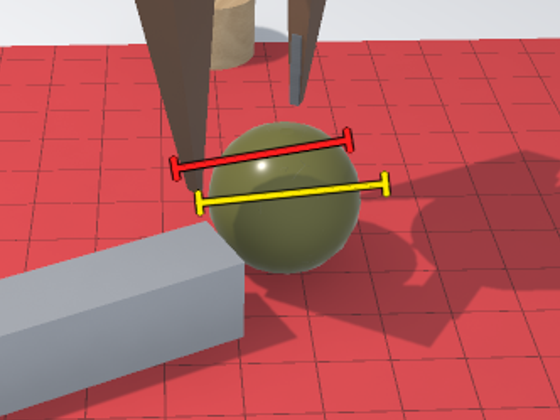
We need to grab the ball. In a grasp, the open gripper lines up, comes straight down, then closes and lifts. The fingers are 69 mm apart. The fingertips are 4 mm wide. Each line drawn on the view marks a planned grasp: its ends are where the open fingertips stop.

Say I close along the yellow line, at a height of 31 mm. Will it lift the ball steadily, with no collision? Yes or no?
Yes
